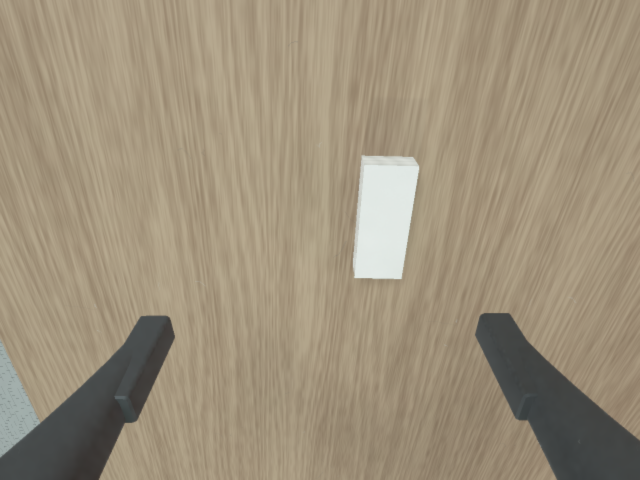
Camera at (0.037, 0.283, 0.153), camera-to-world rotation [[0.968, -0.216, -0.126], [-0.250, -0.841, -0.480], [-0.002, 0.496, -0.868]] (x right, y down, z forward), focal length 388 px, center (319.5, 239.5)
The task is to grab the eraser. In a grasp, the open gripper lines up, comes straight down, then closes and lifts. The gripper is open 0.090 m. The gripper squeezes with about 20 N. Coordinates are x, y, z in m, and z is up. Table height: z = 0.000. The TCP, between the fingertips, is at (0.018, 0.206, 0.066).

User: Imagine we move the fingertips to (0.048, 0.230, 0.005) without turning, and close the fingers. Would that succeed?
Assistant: Yes
